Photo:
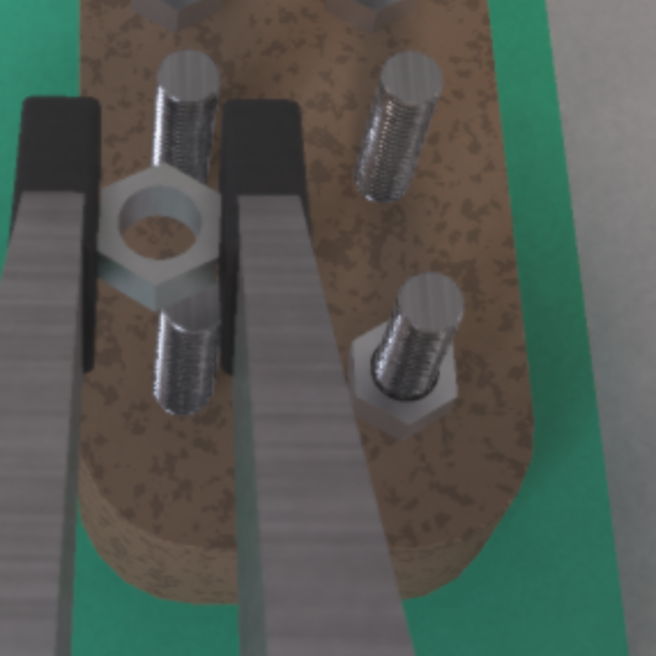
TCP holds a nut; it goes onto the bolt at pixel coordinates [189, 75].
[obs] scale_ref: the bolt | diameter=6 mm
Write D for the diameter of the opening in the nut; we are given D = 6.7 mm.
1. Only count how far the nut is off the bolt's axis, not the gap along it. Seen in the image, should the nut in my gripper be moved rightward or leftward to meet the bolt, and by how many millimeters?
Rightward, 1 mm

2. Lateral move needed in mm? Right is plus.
1 mm

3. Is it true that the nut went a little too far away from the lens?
No
